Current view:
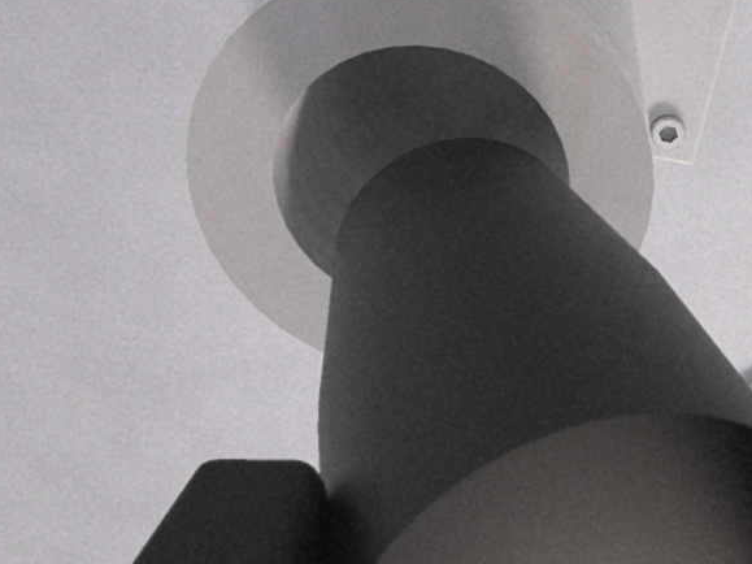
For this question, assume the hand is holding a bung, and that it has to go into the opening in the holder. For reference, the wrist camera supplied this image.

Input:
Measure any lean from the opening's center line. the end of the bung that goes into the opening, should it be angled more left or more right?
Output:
right
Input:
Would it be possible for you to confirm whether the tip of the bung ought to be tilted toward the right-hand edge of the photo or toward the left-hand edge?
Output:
It ought to be tilted toward the right-hand edge.
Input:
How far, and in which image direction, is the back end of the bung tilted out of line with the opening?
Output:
15.3° to the right
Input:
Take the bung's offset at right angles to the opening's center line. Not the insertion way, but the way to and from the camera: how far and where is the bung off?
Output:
1.9 mm too far from the camera
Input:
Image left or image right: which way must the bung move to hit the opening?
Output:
Image left
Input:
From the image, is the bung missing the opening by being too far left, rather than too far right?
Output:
No
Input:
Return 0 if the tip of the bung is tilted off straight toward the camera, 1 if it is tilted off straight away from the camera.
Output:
1
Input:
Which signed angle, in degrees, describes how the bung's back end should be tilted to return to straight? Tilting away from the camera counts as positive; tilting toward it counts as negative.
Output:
+5.8°
